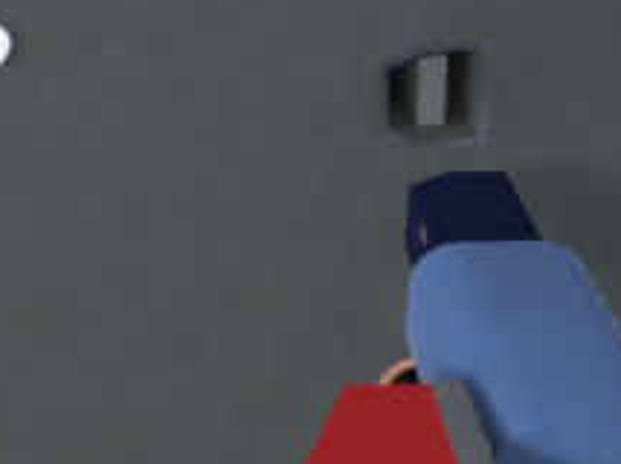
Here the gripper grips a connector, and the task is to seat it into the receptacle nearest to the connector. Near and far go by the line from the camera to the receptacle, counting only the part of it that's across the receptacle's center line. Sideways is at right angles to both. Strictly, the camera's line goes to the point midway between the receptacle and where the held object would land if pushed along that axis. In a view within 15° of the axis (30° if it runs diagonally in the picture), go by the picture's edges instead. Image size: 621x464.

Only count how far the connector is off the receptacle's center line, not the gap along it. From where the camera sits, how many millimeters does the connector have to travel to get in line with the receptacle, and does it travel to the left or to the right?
2.5 mm, to the right

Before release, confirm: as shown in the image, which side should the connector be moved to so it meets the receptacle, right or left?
Right

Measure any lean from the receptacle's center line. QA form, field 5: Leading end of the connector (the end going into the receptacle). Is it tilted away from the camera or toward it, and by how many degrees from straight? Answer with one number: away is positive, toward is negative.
2°

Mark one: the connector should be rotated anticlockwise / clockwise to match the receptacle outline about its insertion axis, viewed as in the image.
anticlockwise

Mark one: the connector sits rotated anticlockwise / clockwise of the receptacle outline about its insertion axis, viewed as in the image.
clockwise

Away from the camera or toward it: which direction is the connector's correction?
Toward the camera.

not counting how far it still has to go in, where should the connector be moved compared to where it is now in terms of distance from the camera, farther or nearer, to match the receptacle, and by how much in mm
nearer, 5.7 mm
